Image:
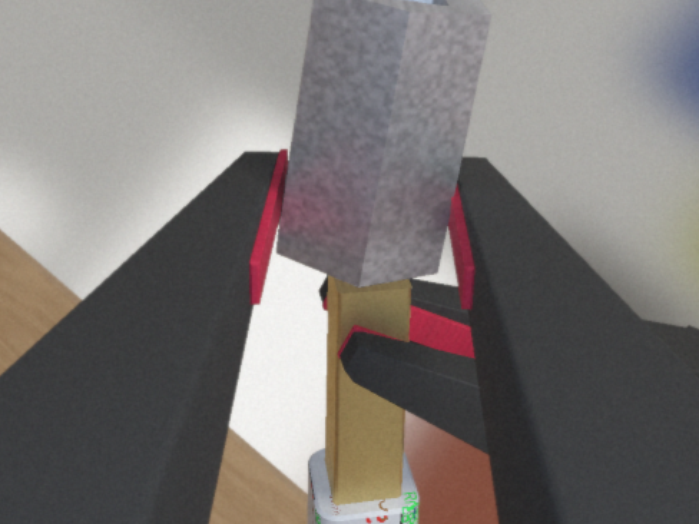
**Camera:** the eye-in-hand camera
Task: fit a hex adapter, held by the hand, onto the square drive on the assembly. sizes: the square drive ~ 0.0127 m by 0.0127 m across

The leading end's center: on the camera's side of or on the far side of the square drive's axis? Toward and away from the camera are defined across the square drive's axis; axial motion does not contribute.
Camera's side
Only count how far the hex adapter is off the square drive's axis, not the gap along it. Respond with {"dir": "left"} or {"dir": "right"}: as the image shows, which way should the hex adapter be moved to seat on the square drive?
{"dir": "right"}
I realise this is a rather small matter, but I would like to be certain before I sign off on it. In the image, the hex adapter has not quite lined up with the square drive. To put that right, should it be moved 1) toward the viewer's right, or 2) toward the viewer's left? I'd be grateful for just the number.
1
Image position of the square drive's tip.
(368, 272)
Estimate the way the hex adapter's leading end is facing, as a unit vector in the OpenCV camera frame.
[-0.17, 0.95, 0.27]
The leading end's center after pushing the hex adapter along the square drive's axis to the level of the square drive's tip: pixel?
(354, 299)
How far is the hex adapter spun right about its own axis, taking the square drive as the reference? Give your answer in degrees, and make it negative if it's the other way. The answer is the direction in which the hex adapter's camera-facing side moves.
-7.9
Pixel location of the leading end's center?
(355, 243)
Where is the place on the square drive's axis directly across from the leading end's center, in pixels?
(370, 218)
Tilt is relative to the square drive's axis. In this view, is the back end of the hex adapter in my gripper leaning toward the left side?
No
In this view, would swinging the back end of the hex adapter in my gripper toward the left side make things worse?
No
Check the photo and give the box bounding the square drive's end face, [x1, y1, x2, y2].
[327, 252, 412, 293]
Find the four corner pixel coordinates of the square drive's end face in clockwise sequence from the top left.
(327, 257), (397, 252), (412, 288), (337, 293)
